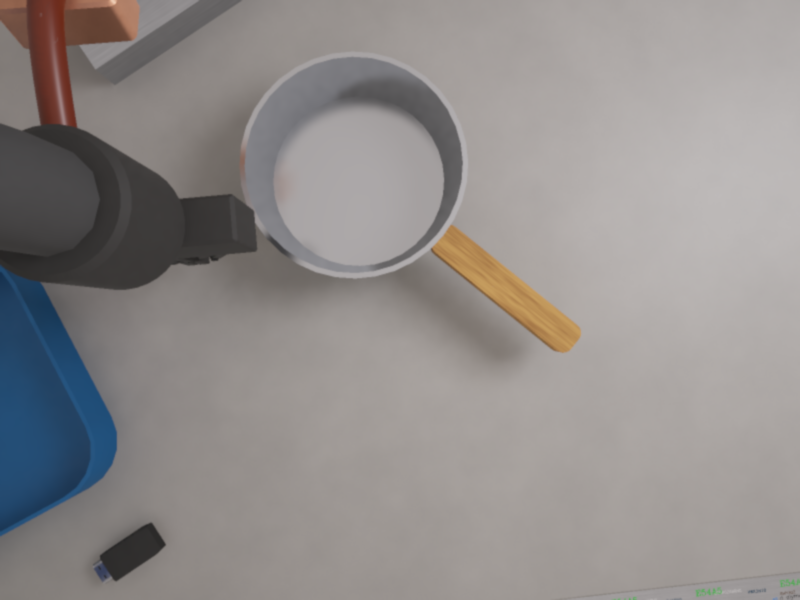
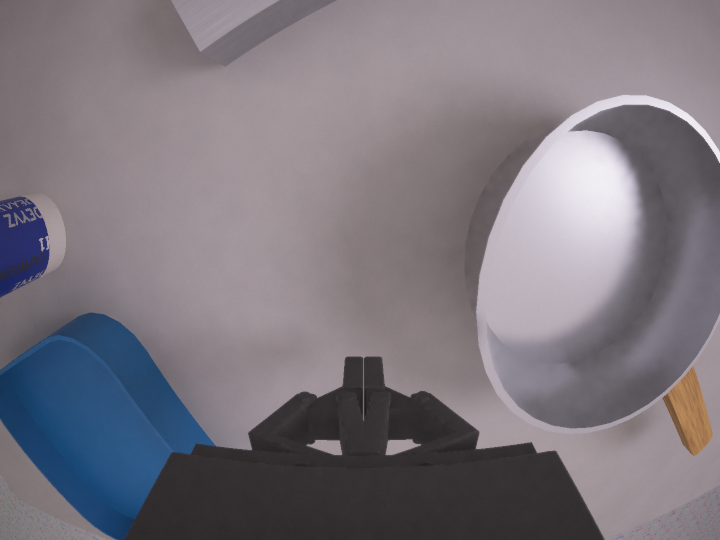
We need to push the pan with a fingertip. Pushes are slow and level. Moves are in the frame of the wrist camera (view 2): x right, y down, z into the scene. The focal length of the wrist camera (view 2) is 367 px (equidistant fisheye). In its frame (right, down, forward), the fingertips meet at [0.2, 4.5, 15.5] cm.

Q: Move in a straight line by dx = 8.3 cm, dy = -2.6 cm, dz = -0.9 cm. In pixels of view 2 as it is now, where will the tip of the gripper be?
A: [552, 313]

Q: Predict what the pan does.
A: It slides along with almost no turn.

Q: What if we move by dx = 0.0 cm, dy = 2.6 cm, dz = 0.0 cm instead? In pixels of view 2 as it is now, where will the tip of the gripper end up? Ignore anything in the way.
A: [363, 428]
